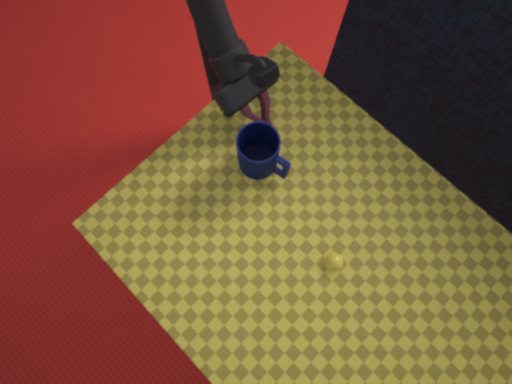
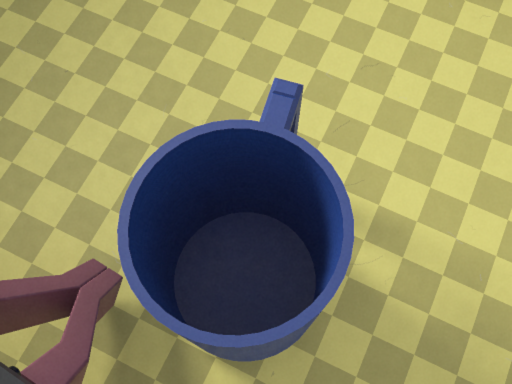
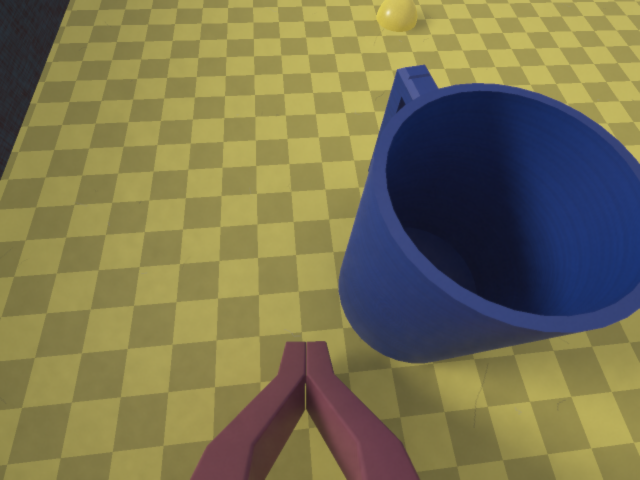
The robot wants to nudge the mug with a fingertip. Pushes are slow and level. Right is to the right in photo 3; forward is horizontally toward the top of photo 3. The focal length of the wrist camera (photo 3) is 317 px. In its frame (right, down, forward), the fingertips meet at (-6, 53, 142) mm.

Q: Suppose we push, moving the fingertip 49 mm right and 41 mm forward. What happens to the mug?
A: It slides along with almost no turn.
